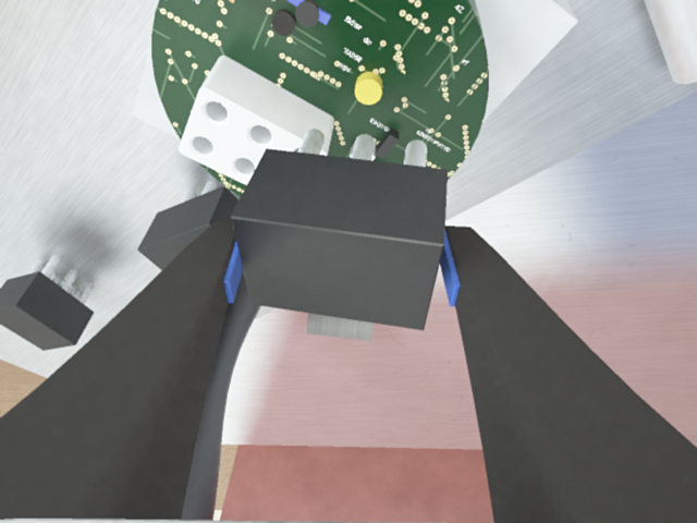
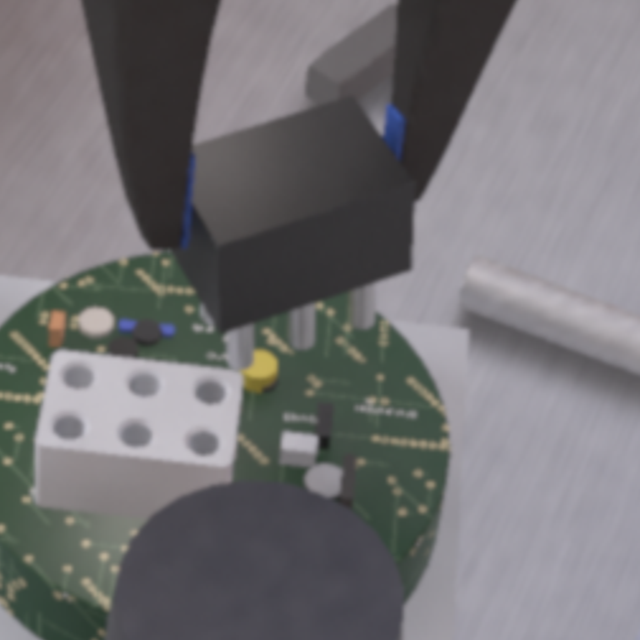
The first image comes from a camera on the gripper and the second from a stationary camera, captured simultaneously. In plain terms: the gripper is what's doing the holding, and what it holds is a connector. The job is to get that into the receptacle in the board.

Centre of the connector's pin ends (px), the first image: (364, 164)
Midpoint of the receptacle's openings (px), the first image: (251, 152)
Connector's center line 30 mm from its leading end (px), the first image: (342, 251)
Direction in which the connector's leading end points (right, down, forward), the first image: [0.17, -0.72, 0.67]
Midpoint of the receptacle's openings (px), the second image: (140, 407)
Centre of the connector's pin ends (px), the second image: (287, 317)
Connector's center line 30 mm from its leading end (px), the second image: (287, 198)
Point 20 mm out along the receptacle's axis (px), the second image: (145, 330)
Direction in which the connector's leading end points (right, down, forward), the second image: [0.00, 0.74, 0.67]
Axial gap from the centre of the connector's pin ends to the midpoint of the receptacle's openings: 7.5 mm
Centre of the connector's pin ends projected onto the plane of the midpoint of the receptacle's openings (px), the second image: (284, 345)
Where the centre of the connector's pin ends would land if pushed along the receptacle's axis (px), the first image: (366, 146)

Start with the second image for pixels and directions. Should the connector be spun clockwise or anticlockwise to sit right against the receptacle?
clockwise

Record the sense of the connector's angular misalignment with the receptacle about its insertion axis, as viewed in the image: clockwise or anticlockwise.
anticlockwise

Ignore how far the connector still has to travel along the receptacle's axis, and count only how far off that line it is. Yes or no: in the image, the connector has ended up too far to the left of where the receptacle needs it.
No

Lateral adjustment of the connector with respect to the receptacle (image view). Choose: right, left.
Left

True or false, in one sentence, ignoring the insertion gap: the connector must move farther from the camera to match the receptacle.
False, it must not move farther from the camera.

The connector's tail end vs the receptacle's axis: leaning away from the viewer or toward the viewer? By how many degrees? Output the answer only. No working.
Toward, 0.2°

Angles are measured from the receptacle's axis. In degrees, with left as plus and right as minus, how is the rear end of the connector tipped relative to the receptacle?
+4.6°

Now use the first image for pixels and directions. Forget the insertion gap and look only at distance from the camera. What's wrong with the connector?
Too close to the camera.
